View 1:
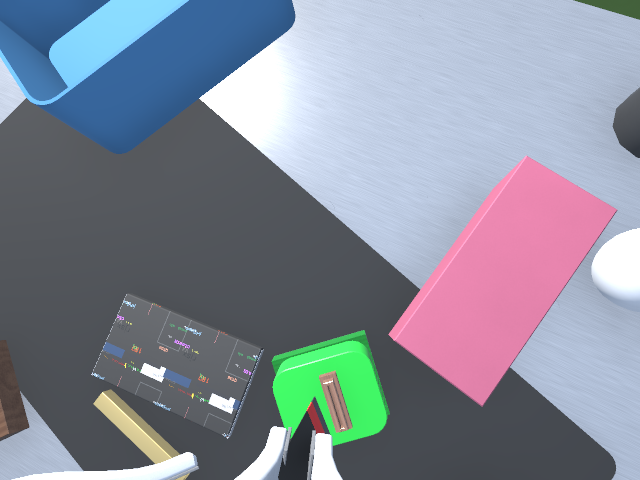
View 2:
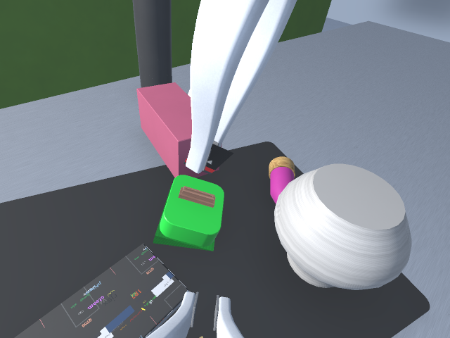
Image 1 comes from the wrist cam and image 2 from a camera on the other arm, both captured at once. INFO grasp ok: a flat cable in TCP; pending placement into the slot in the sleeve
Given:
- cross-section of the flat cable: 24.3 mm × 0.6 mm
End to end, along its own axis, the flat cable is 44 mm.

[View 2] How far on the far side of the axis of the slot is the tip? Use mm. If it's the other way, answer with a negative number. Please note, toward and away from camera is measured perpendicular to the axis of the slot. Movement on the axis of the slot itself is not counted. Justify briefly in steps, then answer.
View 2: tip at [197, 168], slot at [199, 192]
View 1: tip at [323, 417], slot at [335, 407]
Let g be the gap along the axis, d the offset away from view 2's camera, and s the offset to the right in view 2
s ≈ -9.4 mm
In view 2 it looks 17.0 mm out along the axis: 0.68 g + 0.73 d + 0.02 s = 17.0
In view 1 it looks -6.0 mm across the axis (right is positive): 0.98 d + 0.2 s = -6.0
Solving: g = 29.8 mm, d = -4.2 mm
=> -4.2
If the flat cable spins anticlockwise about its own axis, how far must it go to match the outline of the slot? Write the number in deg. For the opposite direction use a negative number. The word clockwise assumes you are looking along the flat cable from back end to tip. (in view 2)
-1
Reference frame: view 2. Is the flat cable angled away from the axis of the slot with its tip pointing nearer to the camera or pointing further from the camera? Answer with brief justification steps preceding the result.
If it were straight, the flat cable would be seen about 48° from end-on
It's seen about 29° from end-on
Its back end leans 48 - 29 = 19° nearer to the camera, so its tip points further from the camera
=> Further
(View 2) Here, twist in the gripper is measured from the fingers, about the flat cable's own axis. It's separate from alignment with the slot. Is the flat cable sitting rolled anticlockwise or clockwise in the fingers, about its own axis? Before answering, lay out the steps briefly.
Across its tip, its midline runs from [183, 163] to [209, 174]
Square in the fingers, that would run from [187, 158] to [206, 179]
So it's rolled about 29° anticlockwise
=> Anticlockwise
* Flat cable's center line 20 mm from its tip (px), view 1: [308, 448]
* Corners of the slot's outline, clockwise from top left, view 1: [327, 386], [330, 385], [343, 427], [340, 428]
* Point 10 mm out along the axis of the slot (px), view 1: [335, 415]
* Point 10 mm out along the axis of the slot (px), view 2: [202, 185]
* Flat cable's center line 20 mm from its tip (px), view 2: [205, 159]
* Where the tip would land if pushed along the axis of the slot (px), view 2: [188, 191]
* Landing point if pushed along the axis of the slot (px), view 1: [325, 392]
